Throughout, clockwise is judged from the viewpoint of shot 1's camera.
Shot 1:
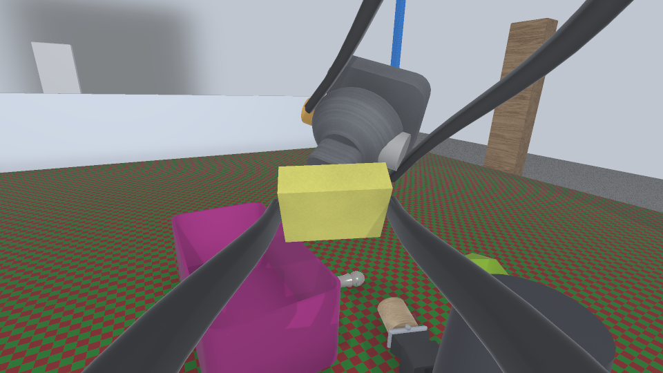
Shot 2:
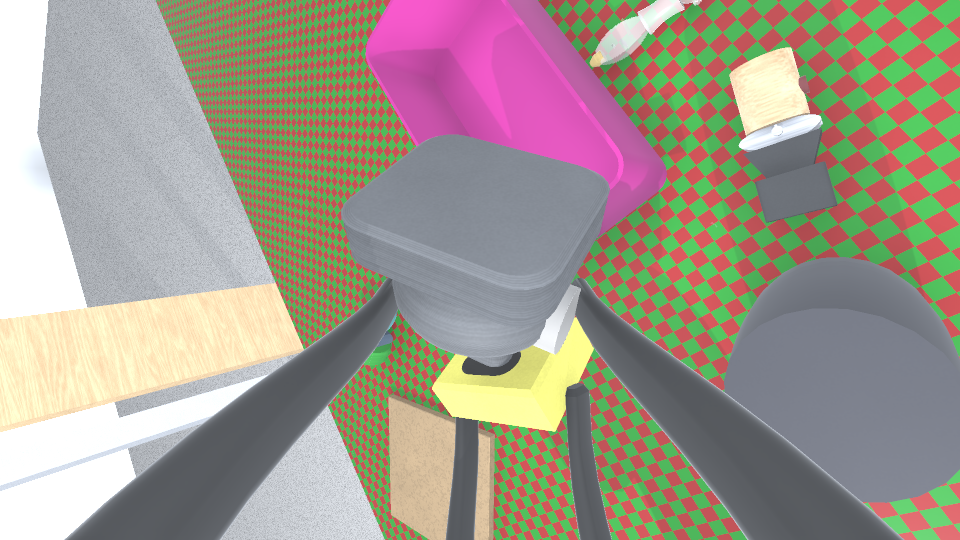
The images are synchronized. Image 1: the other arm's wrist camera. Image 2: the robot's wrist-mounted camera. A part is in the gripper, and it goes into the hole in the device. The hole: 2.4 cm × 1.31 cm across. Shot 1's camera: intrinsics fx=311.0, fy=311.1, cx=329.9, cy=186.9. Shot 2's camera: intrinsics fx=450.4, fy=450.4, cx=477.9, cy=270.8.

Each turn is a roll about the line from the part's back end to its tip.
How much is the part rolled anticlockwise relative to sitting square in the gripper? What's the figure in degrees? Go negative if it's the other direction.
28
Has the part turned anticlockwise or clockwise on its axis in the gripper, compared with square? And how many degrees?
Anticlockwise, 28°
